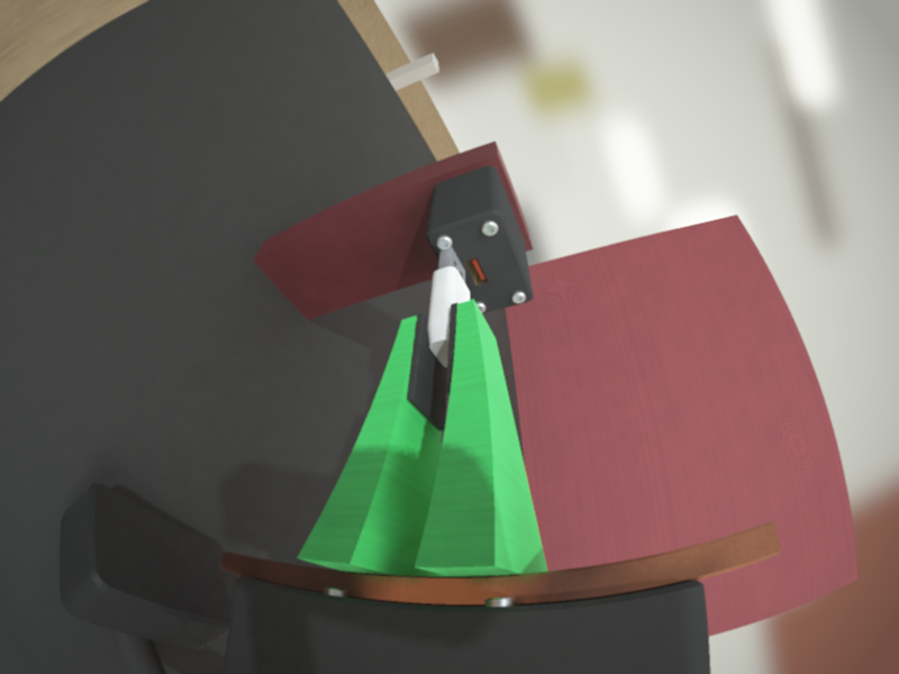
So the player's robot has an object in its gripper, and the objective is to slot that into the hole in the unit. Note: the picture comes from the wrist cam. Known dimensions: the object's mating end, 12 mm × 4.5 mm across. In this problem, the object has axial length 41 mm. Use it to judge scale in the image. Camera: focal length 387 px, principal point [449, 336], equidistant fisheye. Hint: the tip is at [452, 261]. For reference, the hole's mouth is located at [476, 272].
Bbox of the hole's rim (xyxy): [464, 257, 488, 285]
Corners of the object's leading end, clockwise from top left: [439, 250], [451, 246], [465, 271], [454, 274]
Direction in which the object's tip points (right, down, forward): [0.04, -0.76, 0.65]
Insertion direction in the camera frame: [0.04, -0.76, 0.65]
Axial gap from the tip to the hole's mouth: 0.1 mm
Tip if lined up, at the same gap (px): [476, 272]
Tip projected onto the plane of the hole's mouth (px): [452, 260]

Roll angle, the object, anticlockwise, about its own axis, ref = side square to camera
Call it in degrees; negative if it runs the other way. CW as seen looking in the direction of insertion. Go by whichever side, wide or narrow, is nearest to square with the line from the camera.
26.5

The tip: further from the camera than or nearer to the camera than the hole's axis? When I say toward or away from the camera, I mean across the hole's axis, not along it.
Nearer

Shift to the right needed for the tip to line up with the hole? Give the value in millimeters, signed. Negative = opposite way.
8.5
